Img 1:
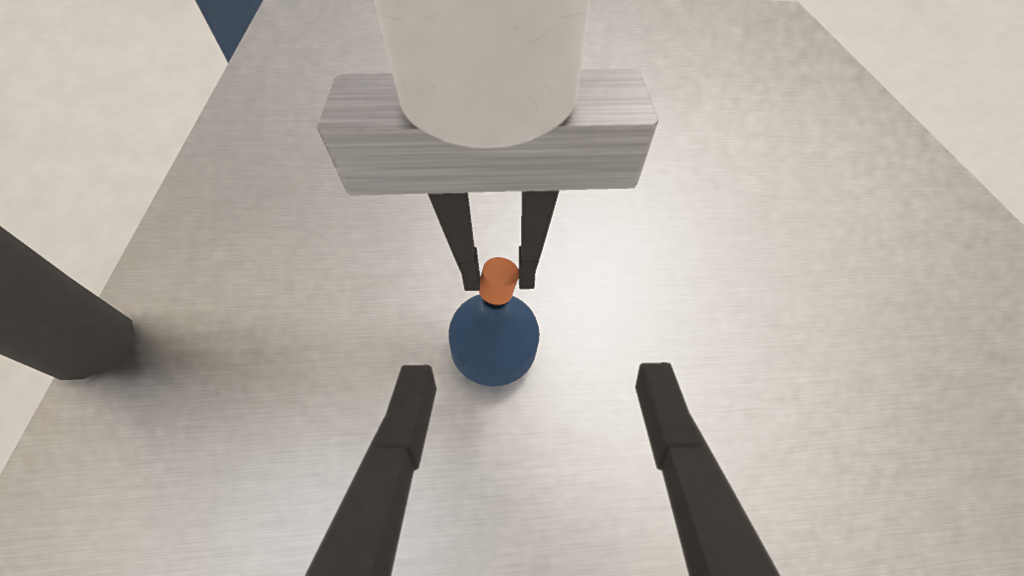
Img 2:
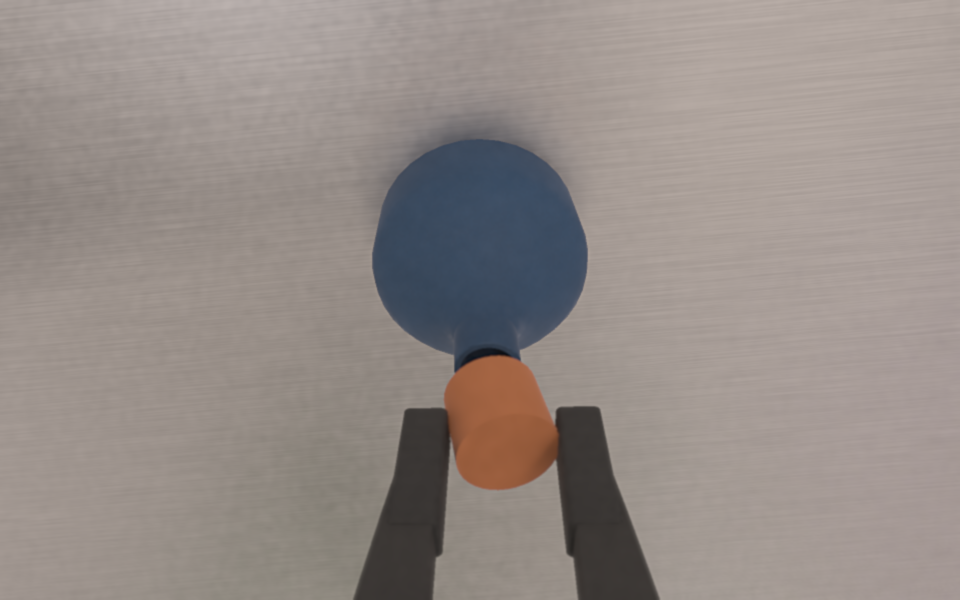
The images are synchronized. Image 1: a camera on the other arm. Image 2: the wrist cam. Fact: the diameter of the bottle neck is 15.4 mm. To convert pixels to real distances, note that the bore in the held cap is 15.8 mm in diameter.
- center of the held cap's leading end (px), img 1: [495, 290]
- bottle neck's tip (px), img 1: [495, 299]
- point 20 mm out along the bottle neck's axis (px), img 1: [495, 280]
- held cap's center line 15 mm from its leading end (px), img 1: [500, 273]
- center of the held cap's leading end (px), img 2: [490, 393]
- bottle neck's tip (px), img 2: [487, 368]
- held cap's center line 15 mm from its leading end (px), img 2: [506, 445]
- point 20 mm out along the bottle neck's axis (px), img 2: [492, 438]
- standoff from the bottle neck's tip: 8.6 mm
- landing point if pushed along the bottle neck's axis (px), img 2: [488, 365]
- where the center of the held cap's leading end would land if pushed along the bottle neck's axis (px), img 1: [495, 298]
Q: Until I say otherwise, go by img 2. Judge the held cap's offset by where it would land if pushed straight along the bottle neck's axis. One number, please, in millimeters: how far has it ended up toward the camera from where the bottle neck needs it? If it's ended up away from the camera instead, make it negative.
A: +1.0 mm
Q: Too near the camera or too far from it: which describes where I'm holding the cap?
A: Too near the camera.
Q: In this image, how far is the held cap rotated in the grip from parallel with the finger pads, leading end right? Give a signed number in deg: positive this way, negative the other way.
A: -12
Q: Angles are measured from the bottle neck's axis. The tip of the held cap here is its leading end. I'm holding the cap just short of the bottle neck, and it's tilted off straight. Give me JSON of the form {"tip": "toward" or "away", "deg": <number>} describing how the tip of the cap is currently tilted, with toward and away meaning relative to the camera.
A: {"tip": "away", "deg": 3}
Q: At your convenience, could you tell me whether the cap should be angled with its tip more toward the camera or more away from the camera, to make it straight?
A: Toward
